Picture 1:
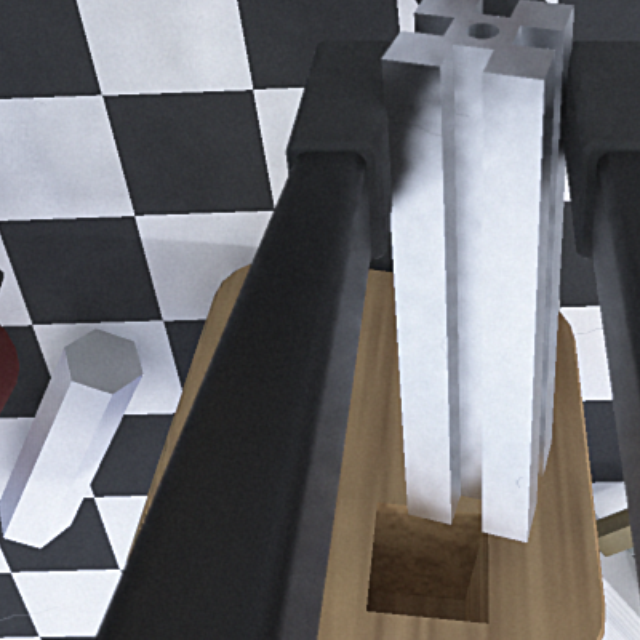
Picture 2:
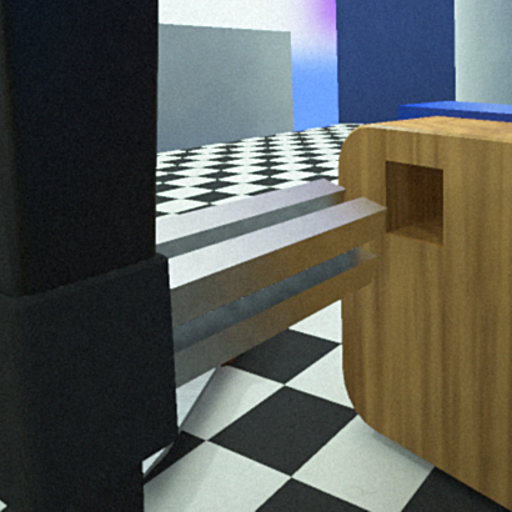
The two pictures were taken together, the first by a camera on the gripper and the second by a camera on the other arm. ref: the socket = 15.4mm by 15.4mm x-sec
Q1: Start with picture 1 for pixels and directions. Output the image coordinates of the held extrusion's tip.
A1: (482, 476)
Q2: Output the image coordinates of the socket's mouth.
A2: (430, 560)
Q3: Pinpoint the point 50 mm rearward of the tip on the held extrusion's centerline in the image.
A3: (482, 155)
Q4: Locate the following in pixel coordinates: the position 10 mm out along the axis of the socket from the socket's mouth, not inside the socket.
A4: (442, 511)
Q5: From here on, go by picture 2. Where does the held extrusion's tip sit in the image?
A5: (346, 230)
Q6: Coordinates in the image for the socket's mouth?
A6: (413, 203)
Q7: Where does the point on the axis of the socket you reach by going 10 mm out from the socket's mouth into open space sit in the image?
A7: (376, 213)
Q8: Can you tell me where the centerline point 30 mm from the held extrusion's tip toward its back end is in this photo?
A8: (207, 284)
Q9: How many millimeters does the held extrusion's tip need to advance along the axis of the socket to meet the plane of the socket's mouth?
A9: 13 mm
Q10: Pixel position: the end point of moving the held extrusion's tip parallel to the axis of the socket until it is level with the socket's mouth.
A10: (396, 215)
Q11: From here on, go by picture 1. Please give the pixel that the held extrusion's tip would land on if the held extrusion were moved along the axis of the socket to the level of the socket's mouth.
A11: (465, 540)
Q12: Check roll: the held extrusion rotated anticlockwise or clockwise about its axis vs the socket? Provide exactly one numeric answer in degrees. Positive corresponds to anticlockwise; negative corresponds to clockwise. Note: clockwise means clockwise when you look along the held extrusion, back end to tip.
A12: -15
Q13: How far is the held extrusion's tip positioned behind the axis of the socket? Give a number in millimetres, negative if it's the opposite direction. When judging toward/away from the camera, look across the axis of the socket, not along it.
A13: 4
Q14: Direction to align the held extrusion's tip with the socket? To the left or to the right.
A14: left
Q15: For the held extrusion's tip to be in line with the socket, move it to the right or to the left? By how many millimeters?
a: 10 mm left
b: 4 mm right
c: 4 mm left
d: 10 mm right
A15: c
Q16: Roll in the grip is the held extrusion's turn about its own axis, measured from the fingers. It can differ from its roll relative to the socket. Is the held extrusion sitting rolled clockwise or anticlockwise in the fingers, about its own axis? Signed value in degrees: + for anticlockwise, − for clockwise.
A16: -15
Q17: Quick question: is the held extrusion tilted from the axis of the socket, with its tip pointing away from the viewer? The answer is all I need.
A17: yes
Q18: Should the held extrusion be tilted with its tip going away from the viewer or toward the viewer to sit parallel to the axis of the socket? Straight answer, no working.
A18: toward
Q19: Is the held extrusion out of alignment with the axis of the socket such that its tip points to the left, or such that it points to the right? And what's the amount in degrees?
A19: right, 9 deg
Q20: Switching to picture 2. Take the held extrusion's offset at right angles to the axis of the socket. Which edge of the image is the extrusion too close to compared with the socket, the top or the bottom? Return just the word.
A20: bottom
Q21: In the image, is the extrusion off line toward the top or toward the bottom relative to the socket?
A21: Toward the bottom
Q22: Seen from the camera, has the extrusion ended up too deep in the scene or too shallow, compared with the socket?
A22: Too deep
